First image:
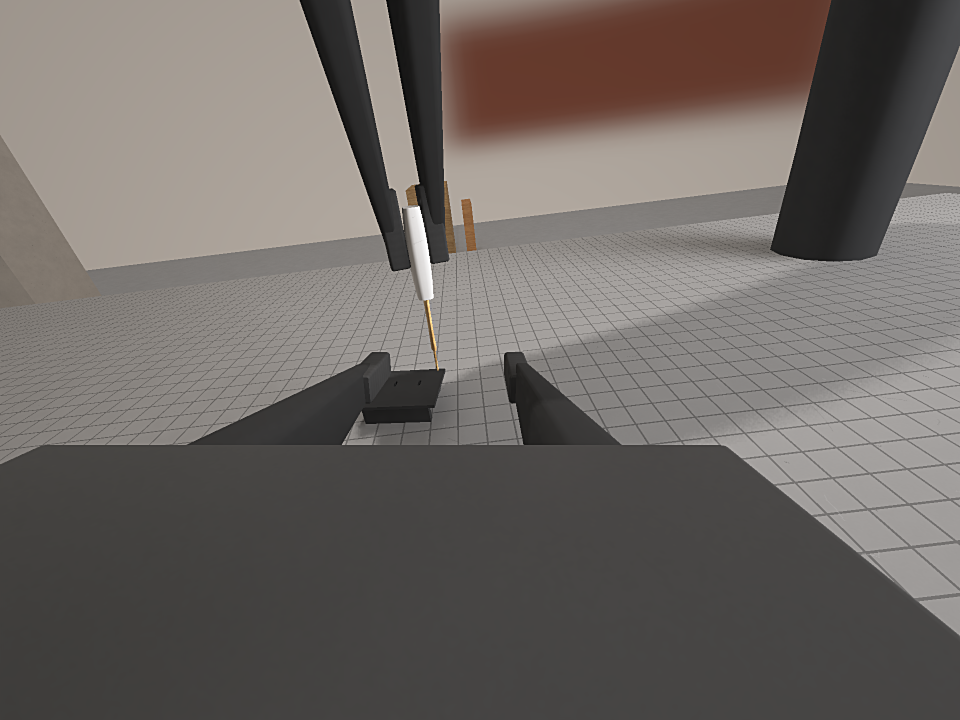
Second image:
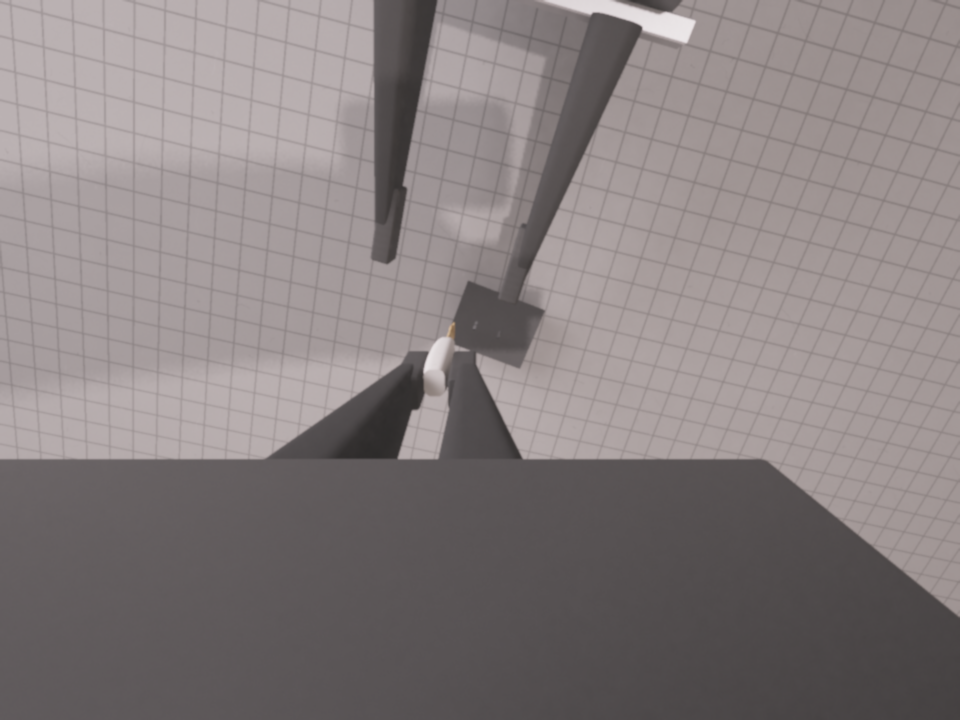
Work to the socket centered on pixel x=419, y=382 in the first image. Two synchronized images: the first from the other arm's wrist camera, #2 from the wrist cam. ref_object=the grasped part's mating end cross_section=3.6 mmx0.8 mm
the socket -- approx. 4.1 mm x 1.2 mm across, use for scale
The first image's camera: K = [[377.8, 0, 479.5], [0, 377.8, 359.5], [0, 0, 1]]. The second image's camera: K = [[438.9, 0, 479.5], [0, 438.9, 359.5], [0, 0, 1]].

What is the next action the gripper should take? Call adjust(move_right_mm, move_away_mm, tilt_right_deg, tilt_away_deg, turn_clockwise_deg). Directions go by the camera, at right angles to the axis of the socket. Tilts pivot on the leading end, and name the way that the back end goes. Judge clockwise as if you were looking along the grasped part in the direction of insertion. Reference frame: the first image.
adjust(-9.2, 0.3, -1, -1, 21)
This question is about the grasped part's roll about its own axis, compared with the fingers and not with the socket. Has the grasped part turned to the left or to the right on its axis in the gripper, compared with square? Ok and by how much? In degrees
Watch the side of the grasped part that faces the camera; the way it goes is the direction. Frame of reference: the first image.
Unclear from this view: probably between 9 degrees left and 21 degrees right. A closer look or another angle would help.
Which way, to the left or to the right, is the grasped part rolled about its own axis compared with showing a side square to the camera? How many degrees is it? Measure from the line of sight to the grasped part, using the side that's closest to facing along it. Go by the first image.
Unclear from this view: somewhere between 23 degrees left and 34 degrees right. I'd look again from closer, or from another side.
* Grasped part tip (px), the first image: (437, 368)
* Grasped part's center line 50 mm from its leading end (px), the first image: (419, 258)
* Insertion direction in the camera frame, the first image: [0.11, 0.86, 0.49]
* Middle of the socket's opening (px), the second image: (475, 325)
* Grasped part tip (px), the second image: (454, 326)
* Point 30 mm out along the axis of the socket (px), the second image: (474, 342)
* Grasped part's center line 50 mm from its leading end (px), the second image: (441, 362)
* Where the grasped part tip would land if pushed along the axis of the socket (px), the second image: (454, 323)
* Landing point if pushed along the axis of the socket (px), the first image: (439, 379)
